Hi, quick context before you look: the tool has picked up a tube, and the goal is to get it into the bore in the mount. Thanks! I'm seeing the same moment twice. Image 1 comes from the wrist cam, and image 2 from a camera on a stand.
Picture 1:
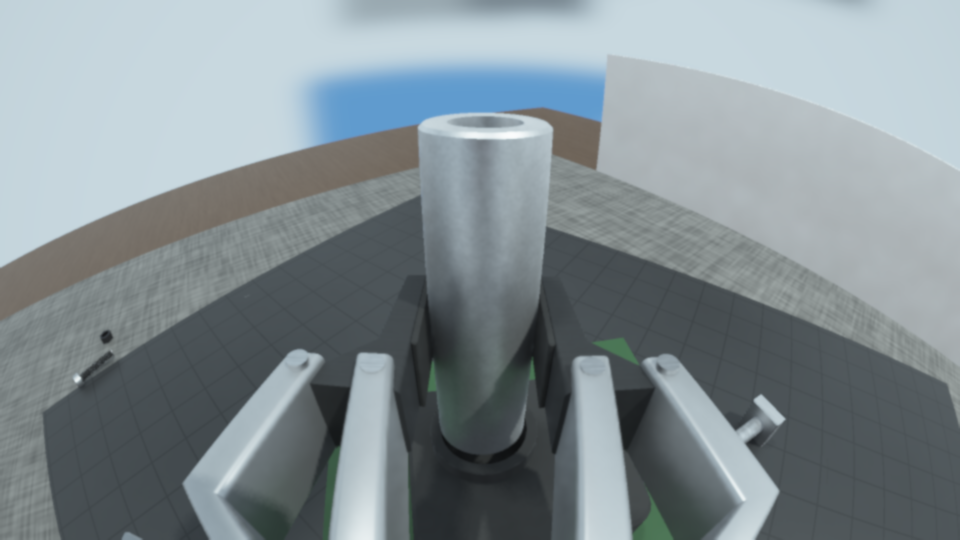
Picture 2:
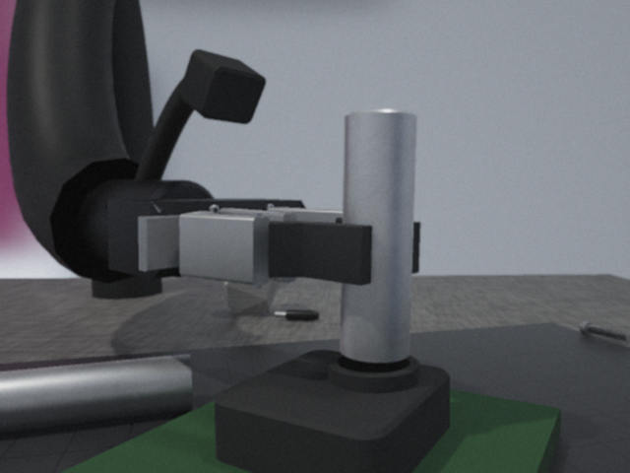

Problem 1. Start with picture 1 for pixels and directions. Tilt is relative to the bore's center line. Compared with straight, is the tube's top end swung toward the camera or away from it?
The top end is swung away from the camera.
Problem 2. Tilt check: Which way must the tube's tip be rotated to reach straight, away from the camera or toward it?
The tip must be rotated 3° away from the camera.
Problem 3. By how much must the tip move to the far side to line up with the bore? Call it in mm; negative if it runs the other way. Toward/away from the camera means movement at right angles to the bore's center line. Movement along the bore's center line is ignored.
-0.1
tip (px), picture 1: x=481, y=420
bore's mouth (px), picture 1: x=483, y=427
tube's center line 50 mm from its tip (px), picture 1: x=483, y=286
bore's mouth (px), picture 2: x=373, y=361
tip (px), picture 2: x=374, y=351
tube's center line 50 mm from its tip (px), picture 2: x=377, y=219
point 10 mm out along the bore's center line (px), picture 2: x=372, y=335
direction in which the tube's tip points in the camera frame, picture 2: [-0.01, 1.00, 0.09]
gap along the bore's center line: 3.9 mm
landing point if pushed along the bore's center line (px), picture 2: x=374, y=361
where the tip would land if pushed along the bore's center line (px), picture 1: x=481, y=427
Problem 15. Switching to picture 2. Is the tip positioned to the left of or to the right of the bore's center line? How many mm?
right, 0.5 mm
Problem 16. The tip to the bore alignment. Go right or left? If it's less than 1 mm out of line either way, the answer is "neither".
neither
